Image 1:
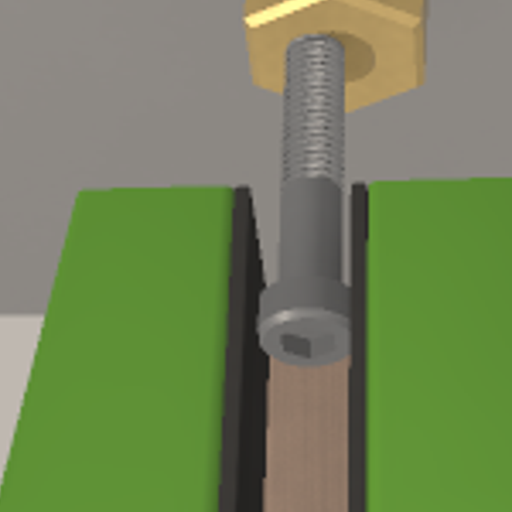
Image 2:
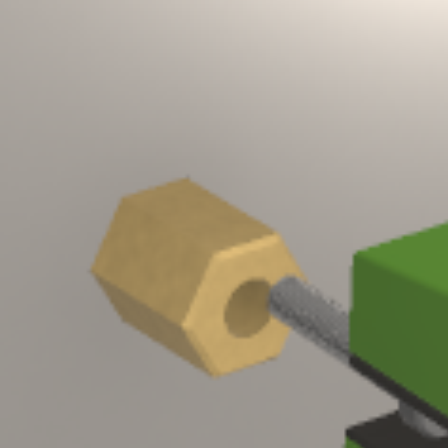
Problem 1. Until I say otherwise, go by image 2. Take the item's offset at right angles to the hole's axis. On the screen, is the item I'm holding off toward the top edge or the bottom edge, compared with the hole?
top
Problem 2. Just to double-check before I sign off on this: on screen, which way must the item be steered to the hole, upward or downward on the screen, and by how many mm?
Downward, 1.8 mm
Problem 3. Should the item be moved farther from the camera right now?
No
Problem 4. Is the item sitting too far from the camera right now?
Yes
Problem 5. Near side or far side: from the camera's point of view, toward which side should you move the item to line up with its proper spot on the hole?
Near side
